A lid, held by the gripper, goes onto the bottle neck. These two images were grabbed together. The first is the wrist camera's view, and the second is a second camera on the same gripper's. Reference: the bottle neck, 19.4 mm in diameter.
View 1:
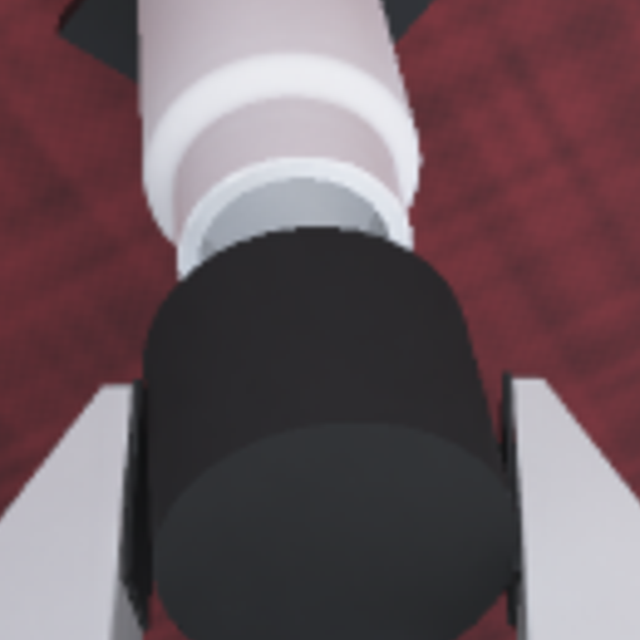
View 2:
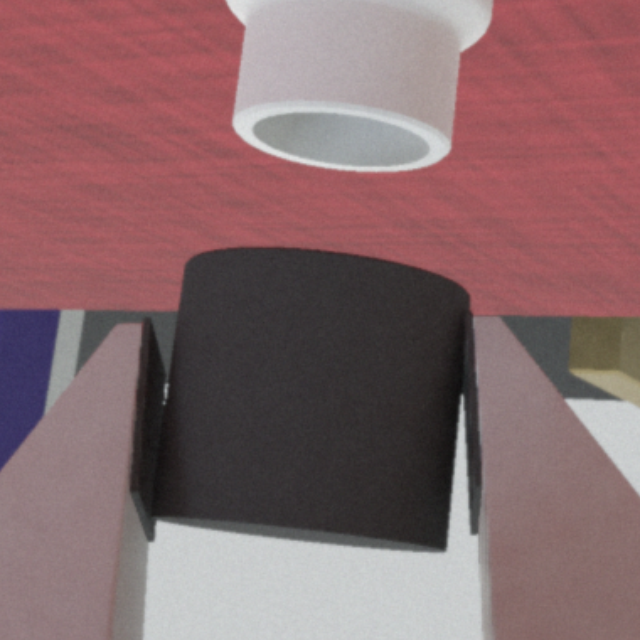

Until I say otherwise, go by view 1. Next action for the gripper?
It's lined up and straight, so push it straight on.
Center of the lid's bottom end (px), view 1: (306, 357)
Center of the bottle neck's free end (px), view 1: (295, 258)
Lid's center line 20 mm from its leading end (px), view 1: (334, 542)
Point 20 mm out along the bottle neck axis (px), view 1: (320, 419)
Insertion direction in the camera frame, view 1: [-0.13, -0.58, 0.80]
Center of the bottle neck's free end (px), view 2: (341, 140)
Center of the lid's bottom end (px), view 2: (328, 281)
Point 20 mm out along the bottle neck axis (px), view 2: (314, 363)
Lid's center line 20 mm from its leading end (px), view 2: (300, 514)
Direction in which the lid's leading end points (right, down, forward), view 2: [0.11, -0.96, 0.25]
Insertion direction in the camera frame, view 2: [0.11, -0.96, 0.25]
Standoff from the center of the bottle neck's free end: 13 mm
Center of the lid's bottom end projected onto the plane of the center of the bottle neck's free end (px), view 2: (344, 141)
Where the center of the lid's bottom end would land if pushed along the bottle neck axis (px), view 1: (291, 259)

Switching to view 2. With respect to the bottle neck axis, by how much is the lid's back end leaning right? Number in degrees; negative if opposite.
0

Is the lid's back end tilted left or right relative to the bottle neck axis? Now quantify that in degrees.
0°

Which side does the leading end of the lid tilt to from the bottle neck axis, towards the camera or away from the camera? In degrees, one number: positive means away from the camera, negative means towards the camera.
0

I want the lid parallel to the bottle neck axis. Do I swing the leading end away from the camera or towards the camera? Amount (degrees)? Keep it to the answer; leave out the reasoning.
0°
